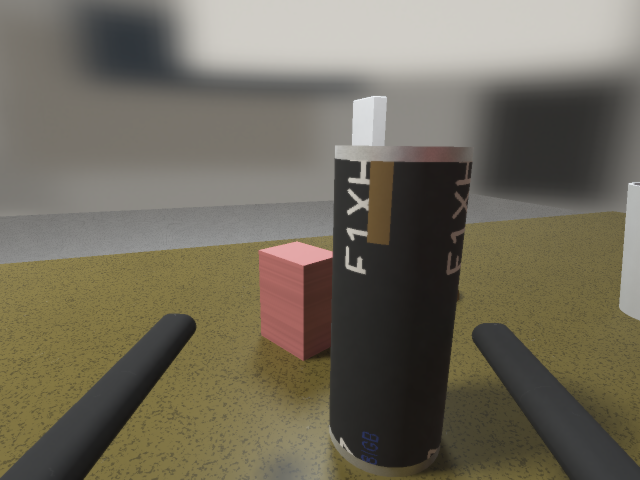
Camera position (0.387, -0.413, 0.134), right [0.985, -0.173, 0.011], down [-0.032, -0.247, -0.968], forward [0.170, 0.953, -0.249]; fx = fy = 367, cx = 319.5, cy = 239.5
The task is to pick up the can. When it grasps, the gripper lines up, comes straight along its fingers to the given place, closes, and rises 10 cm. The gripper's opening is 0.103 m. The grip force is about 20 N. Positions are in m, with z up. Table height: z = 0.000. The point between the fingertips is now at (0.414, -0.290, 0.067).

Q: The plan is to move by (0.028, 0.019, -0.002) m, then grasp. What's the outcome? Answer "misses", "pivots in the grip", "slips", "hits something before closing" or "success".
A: success

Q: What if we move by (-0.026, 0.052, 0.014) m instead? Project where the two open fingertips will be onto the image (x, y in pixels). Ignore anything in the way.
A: (155, 254) and (363, 259)
